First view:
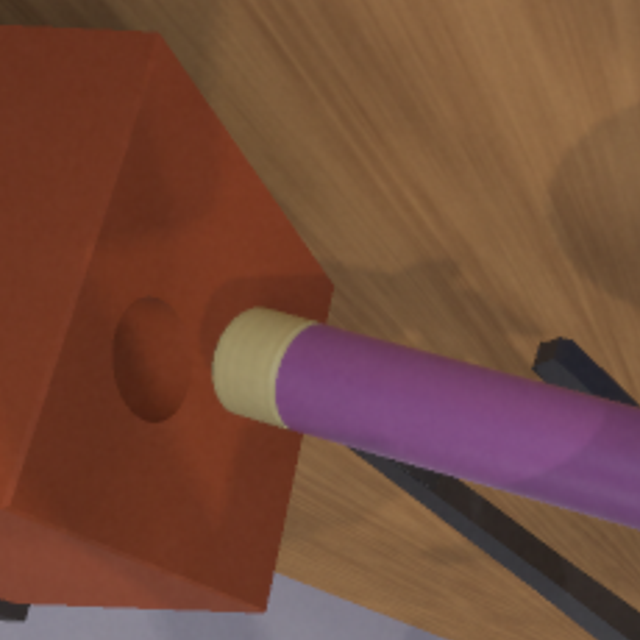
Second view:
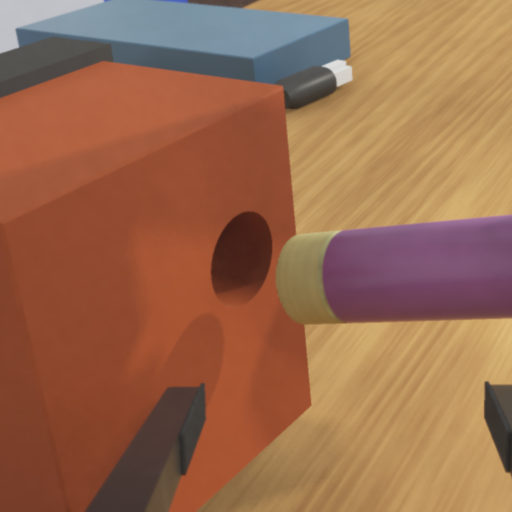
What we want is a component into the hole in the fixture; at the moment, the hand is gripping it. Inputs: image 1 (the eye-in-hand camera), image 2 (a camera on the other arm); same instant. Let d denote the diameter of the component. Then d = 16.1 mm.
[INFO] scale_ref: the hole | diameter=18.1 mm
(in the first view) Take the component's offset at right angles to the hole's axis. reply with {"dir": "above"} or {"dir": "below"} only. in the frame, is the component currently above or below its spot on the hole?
{"dir": "above"}
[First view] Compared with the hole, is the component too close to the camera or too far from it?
Too far
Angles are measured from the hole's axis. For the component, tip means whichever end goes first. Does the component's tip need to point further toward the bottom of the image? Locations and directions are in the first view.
Yes
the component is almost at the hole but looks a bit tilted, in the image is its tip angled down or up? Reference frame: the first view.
its tip is angled up.
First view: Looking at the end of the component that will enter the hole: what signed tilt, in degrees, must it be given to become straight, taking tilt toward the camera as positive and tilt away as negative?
10°
